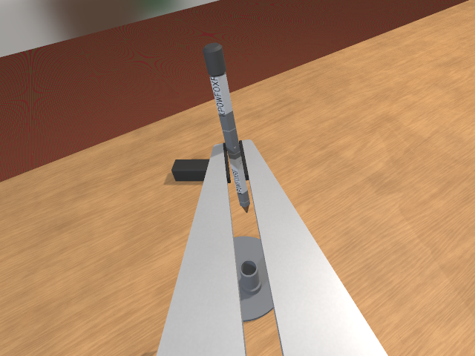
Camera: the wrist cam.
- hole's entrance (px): (248, 267)
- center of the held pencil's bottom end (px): (246, 212)
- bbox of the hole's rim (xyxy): [240, 260, 256, 275]
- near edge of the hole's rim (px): (249, 275)
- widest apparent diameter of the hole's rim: 15 px
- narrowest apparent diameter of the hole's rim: 15 px
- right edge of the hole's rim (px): (256, 266)
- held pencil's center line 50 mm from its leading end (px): (235, 157)
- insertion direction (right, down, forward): [0.11, 0.69, 0.71]
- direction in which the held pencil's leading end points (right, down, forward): [0.15, 0.68, 0.72]
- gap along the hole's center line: 87 mm
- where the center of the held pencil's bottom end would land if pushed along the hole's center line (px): (254, 270)
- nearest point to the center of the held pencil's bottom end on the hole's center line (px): (238, 210)
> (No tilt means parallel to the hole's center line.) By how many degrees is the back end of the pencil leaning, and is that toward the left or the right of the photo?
2.6°, toward the left.
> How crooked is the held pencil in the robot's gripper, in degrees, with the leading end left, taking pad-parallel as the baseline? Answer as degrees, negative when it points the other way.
-2.6
